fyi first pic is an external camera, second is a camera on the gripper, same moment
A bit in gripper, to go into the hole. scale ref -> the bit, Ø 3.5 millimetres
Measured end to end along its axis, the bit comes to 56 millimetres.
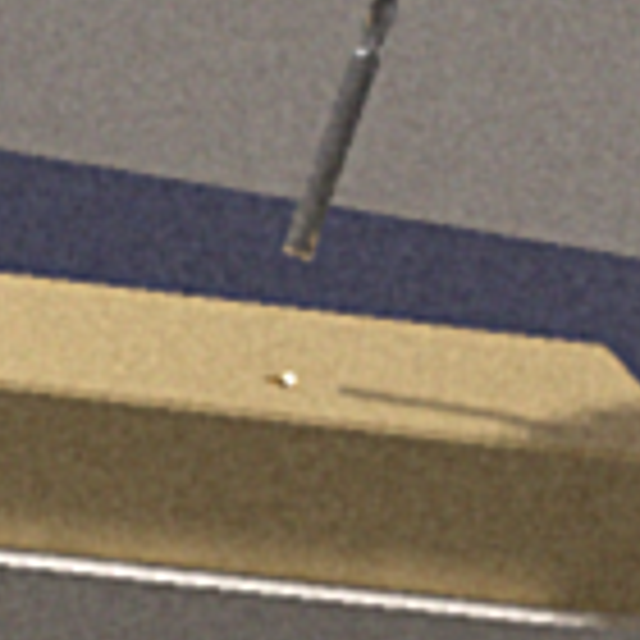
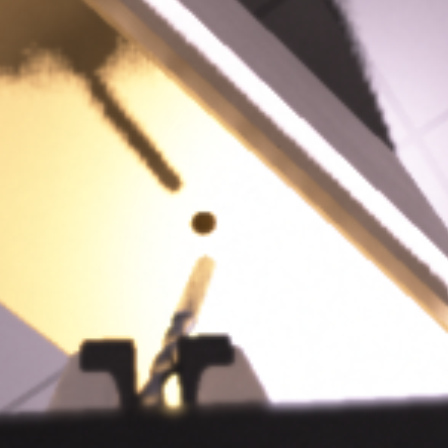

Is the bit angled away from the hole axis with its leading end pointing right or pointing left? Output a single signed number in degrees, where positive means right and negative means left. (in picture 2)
8
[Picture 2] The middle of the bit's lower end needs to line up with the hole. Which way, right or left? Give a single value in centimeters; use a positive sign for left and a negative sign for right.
-0.01
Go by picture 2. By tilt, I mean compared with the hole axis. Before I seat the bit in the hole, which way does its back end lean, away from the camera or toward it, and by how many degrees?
Toward the camera, by 6 degrees.
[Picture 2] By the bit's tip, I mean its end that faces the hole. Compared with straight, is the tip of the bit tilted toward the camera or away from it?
The tip is tilted 6° away from the camera.
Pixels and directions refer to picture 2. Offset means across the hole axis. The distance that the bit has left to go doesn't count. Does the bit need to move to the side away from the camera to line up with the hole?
No
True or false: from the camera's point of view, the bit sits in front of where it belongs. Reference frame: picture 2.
False
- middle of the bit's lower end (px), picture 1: (296, 253)
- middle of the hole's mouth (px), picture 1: (280, 380)
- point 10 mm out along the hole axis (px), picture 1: (295, 298)
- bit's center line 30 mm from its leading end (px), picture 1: (382, 12)
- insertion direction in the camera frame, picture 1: [-0.17, 0.96, 0.23]
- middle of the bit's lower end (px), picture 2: (205, 264)
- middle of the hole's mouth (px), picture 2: (203, 223)
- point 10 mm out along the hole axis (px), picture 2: (205, 245)
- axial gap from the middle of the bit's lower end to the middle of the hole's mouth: 1.52 cm
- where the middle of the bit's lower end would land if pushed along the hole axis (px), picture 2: (203, 229)
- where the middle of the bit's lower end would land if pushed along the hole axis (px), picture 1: (273, 377)
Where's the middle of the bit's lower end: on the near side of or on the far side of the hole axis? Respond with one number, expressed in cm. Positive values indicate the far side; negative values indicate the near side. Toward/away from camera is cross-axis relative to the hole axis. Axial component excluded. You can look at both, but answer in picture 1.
0.06
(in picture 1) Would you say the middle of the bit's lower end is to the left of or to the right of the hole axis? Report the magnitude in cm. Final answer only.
left, 0.09 cm
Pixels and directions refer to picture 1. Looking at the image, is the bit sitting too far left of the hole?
Yes
